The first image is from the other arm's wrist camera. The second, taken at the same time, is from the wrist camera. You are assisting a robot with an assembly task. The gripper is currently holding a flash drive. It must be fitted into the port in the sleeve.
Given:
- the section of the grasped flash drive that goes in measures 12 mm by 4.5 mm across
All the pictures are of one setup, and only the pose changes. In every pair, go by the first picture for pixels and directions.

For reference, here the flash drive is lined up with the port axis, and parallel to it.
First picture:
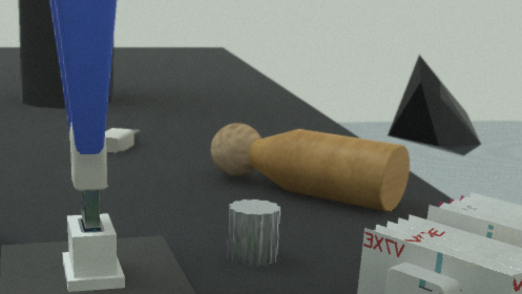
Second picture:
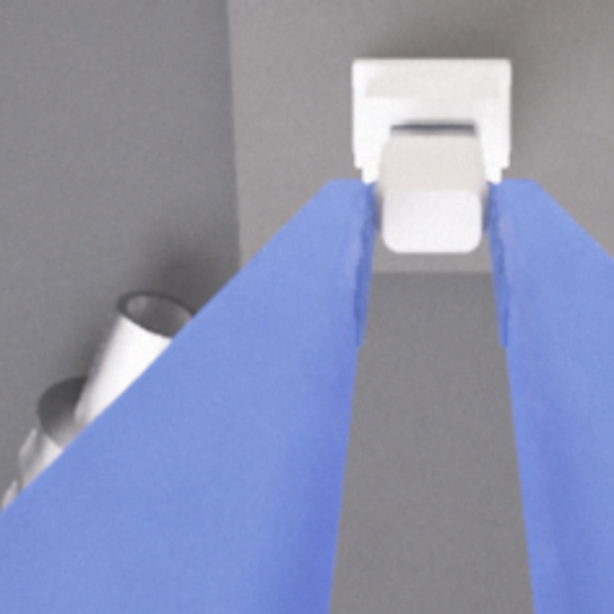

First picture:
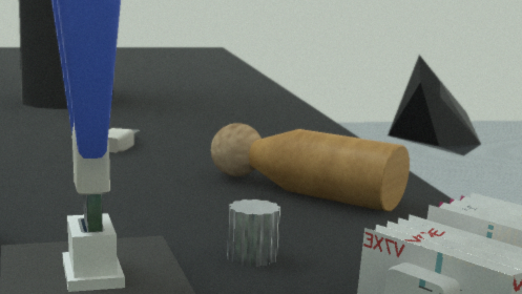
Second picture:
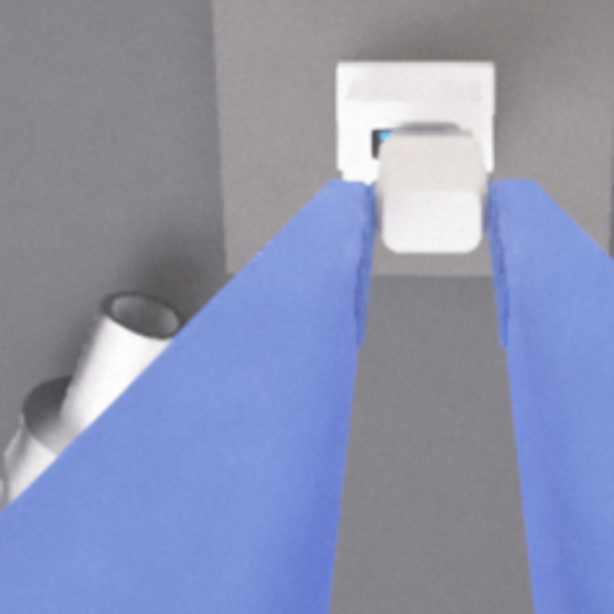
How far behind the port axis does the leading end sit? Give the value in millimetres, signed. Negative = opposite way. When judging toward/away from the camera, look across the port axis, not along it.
-2.8
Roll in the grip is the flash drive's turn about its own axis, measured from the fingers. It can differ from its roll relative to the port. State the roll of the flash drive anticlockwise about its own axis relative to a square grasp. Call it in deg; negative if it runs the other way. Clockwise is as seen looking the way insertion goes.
0
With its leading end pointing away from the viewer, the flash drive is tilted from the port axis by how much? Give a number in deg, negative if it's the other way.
1
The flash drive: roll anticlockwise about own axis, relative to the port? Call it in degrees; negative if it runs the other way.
0

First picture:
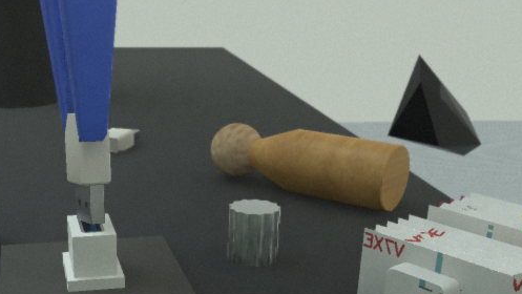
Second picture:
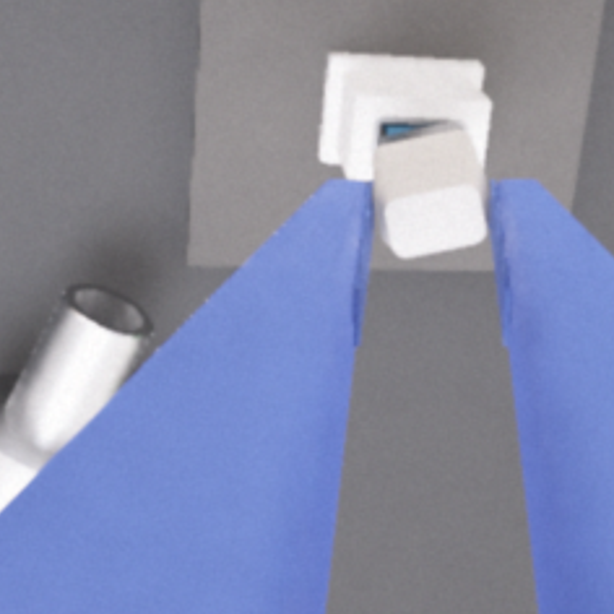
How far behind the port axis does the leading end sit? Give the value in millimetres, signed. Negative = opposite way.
0.0
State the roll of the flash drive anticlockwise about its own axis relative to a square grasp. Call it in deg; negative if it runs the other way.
11
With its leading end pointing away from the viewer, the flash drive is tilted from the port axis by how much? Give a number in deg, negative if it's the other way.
-9
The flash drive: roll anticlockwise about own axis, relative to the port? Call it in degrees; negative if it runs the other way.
17
